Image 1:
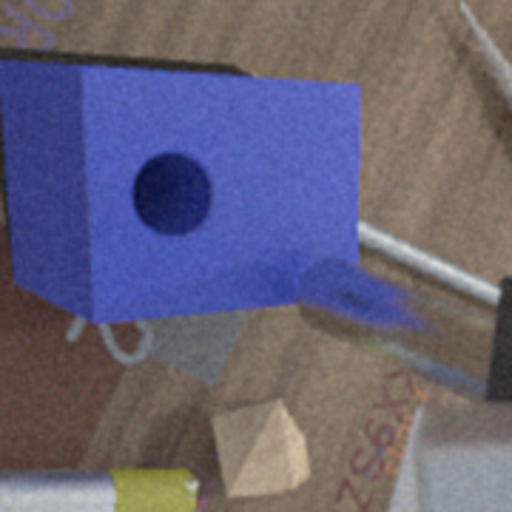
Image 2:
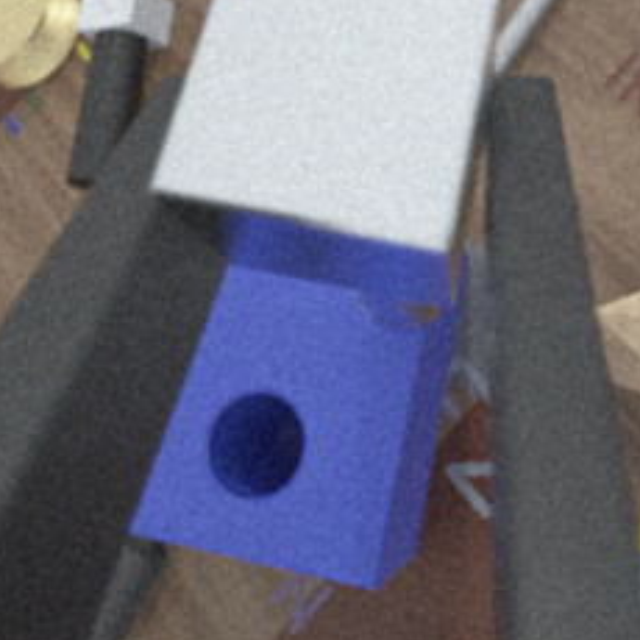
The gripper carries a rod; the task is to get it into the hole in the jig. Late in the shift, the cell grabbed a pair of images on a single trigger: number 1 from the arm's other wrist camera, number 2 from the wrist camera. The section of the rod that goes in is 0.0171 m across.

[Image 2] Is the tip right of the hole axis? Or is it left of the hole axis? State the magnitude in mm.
right, 26.8 mm
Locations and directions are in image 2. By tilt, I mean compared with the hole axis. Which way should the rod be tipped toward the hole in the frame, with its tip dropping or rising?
rising
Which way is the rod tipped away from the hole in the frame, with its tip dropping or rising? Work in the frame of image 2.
dropping
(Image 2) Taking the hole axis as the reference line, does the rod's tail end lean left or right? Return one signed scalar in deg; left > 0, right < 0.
-5
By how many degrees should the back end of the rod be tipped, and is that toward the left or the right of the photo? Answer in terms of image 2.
5°, toward the left.
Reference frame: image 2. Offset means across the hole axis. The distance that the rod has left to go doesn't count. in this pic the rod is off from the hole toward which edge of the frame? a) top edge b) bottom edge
a
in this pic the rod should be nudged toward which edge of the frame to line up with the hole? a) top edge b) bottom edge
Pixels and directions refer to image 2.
b
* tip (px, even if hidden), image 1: (325, 292)
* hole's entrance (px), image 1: (174, 195)
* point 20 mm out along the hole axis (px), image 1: (219, 207)
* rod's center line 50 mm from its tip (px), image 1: (471, 354)
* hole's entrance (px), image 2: (254, 445)
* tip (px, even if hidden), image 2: (403, 281)
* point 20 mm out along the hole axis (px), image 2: (219, 447)
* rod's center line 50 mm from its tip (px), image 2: (380, 216)
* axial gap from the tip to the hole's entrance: 8.1 mm
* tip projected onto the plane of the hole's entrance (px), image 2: (409, 287)
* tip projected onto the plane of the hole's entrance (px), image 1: (306, 286)
